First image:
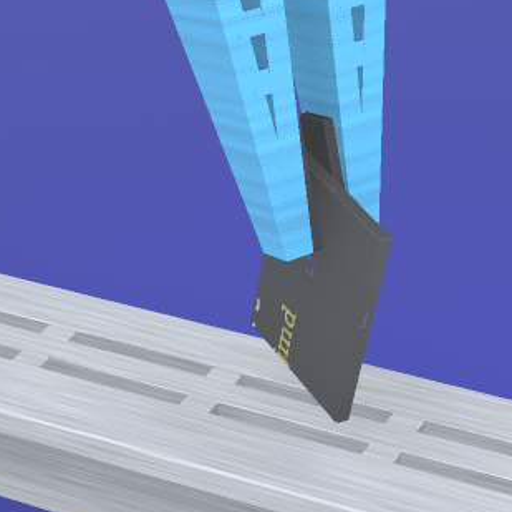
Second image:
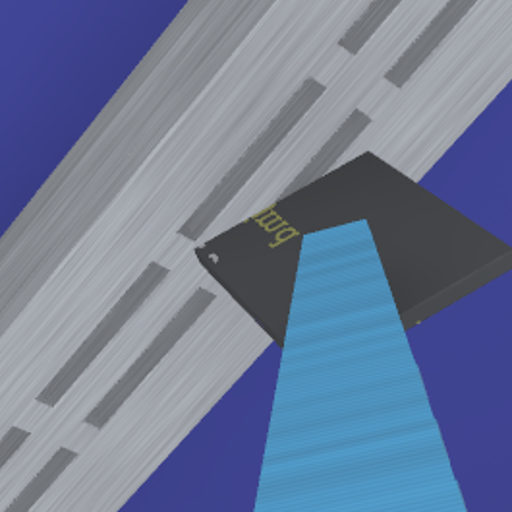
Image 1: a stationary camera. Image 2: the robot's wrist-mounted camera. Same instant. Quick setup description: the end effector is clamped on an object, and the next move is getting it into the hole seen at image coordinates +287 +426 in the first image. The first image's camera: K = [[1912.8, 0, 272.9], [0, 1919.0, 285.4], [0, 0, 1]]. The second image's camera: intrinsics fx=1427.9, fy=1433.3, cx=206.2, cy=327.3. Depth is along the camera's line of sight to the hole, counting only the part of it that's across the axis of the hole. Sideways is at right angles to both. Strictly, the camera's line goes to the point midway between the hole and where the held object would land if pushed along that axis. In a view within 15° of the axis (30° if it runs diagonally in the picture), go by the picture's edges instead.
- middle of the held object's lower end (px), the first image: (297, 371)
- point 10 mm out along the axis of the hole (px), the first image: (283, 369)
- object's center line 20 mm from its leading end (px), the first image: (322, 259)
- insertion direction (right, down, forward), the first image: [0.06, 0.84, 0.53]
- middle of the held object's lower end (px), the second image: (284, 206)
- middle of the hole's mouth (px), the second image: (297, 191)
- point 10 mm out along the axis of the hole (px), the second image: (323, 236)
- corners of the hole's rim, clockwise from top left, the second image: (356, 109), (372, 121), (242, 269), (225, 259)
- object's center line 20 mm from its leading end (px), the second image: (361, 270)
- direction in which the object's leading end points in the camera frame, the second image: [-0.36, -0.41, 0.84]
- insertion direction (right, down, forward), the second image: [-0.26, -0.60, 0.76]
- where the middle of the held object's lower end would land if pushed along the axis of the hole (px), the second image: (267, 176)
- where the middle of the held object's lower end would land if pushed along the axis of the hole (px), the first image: (300, 408)

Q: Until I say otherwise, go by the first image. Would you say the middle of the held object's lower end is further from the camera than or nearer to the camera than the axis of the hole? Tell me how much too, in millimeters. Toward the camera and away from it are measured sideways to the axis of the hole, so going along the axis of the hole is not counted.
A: 4.3 mm further

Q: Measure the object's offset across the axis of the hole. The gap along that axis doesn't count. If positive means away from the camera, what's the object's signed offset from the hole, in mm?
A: +4.3 mm

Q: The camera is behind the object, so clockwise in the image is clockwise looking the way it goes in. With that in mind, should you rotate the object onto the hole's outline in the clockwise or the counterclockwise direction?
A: Rotate it in the counterclockwise direction.

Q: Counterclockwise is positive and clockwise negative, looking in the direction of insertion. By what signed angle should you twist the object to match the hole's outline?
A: +31°

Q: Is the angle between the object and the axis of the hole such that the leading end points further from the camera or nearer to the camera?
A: further

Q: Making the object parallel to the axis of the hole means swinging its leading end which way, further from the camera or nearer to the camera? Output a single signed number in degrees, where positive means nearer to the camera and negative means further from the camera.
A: 5

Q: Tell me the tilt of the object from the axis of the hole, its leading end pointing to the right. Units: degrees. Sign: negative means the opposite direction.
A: -12

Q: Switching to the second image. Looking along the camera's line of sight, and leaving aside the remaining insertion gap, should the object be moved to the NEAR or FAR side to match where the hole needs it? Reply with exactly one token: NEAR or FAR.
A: FAR

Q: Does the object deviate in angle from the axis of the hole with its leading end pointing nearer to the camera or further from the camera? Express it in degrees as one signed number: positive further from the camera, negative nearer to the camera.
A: 7

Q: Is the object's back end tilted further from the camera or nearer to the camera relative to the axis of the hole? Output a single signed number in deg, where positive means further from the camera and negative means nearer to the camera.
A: -7
